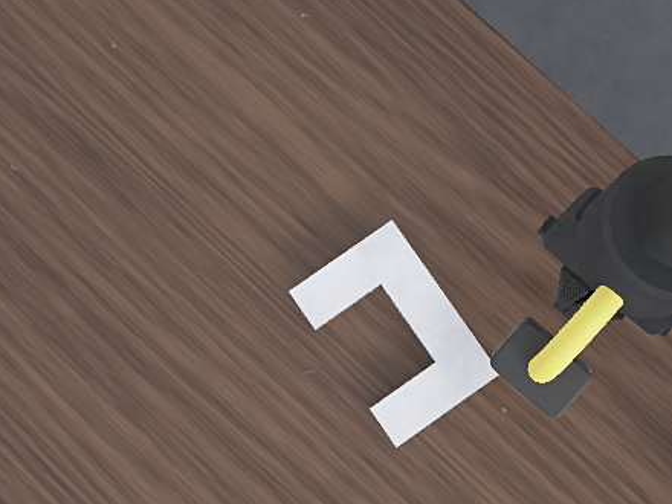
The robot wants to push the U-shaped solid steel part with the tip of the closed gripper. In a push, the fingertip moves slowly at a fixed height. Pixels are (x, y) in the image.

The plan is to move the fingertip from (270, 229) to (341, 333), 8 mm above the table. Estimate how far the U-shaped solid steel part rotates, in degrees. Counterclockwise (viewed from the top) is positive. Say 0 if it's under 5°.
21
